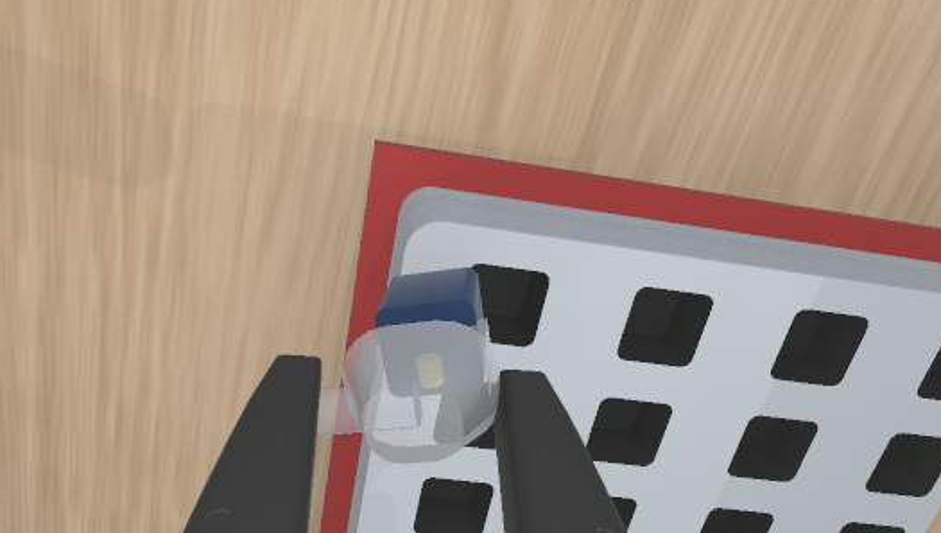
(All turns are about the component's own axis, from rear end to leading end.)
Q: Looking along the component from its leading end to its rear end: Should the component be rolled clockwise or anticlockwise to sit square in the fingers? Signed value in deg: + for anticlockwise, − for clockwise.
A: 15
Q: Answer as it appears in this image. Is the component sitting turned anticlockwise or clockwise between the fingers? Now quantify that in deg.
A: 15° anticlockwise
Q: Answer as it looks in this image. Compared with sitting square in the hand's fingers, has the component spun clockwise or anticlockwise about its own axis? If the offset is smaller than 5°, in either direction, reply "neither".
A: anticlockwise
